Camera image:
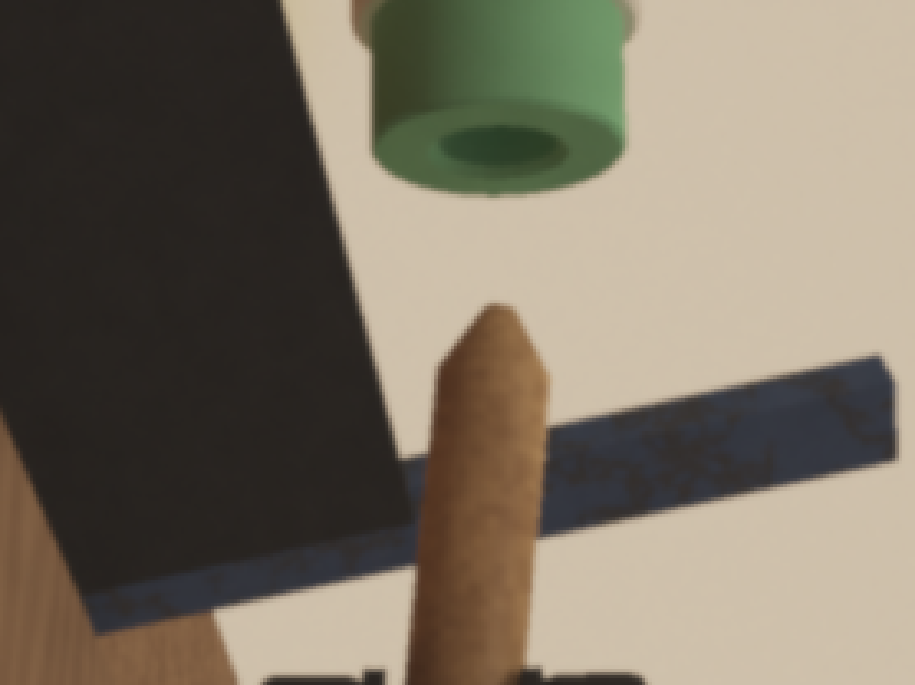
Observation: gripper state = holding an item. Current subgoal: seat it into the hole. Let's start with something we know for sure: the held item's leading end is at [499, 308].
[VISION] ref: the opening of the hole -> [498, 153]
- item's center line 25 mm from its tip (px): [467, 649]
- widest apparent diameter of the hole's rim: 120 px
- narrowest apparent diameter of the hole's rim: 45 px
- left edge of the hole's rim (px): [438, 154]
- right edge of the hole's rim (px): [558, 152]
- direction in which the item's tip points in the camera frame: [0.10, -0.96, 0.26]
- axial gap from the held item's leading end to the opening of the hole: 15 mm
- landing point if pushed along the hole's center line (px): [497, 117]
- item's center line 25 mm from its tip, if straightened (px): [504, 652]
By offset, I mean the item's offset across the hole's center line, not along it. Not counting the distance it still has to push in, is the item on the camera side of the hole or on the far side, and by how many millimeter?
On the camera side, 7 mm.
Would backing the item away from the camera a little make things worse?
No
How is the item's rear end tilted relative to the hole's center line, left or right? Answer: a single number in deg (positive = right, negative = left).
-6
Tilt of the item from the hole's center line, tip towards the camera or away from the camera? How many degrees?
away, 2°
